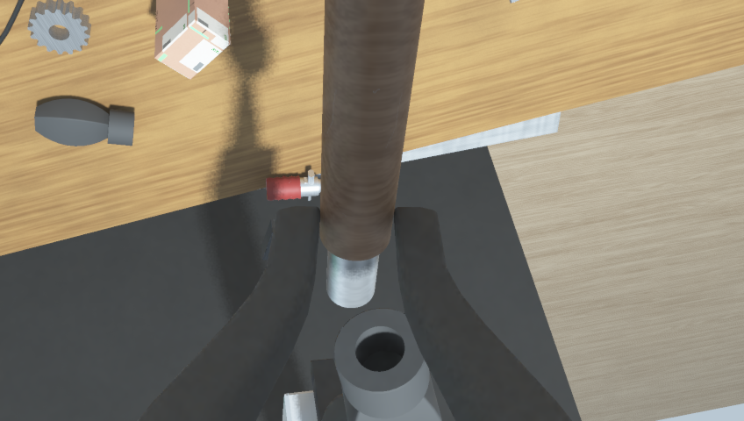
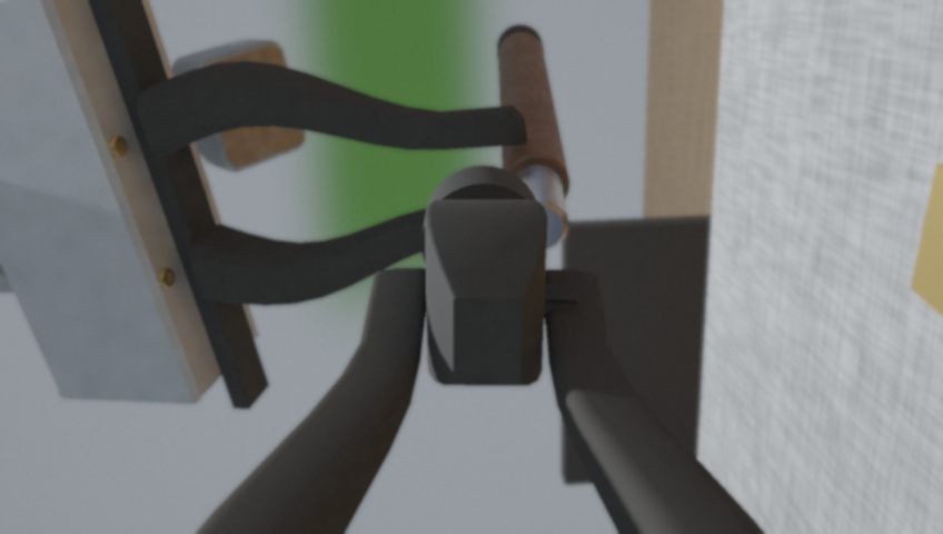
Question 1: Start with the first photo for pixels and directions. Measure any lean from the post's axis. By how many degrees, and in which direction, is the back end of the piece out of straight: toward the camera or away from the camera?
4°, away from the camera
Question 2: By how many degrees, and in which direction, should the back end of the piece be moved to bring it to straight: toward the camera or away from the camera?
4°, toward the camera
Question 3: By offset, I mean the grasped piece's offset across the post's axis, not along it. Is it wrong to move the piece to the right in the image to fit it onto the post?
Yes
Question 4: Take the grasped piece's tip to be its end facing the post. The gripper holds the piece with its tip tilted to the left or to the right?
The tip is tilted to the left.
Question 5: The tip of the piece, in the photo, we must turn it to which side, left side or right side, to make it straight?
right
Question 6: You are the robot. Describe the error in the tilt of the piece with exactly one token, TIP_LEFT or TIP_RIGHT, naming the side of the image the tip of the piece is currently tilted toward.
TIP_LEFT
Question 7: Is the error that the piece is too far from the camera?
No
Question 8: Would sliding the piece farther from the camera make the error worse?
No
